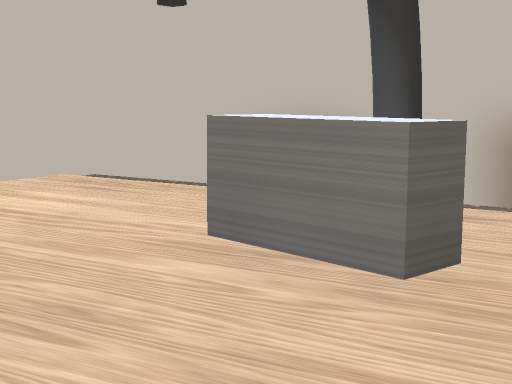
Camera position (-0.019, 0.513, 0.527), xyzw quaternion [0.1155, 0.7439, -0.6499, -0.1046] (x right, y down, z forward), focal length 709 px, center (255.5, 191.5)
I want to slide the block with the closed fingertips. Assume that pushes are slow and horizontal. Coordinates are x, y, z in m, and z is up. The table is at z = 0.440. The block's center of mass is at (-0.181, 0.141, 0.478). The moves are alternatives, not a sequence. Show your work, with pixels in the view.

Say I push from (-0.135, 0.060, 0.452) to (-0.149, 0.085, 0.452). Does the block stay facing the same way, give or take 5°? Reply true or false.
Center of mass: (324, 183)
Path: (211, 210) to (243, 215)
The line of the push goes through the center of mass.
That leaves almost no lever to turn it.
Answer: true

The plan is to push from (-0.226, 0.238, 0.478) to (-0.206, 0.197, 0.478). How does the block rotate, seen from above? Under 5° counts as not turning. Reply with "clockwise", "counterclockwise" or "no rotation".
Center of mass: (324, 183)
Path: (497, 203) to (413, 193)
Looking along the push, its line passes 0.001 m left of the center of mass.
That leaves almost no lever to turn it.
Answer: no rotation
